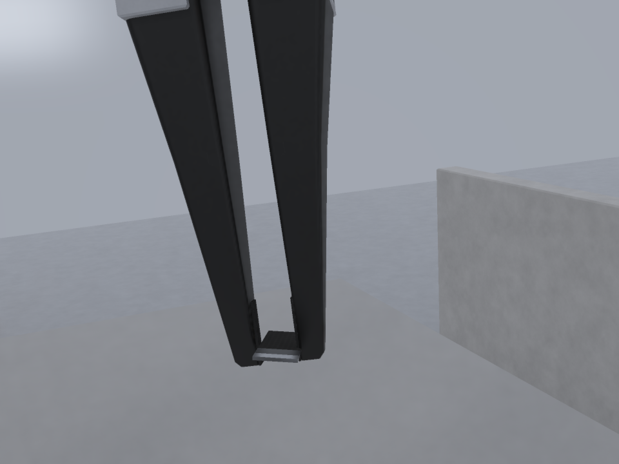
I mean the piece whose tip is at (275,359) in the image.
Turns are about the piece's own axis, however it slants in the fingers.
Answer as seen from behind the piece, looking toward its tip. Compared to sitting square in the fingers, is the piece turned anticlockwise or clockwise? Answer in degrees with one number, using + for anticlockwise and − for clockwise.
+10

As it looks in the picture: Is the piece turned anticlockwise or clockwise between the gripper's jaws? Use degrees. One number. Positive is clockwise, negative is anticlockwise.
+10

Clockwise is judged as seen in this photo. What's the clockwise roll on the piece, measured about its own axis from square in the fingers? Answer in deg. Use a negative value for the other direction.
+10

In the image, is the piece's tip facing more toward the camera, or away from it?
toward

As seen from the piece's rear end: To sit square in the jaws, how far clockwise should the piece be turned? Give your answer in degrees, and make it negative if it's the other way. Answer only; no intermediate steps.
+10
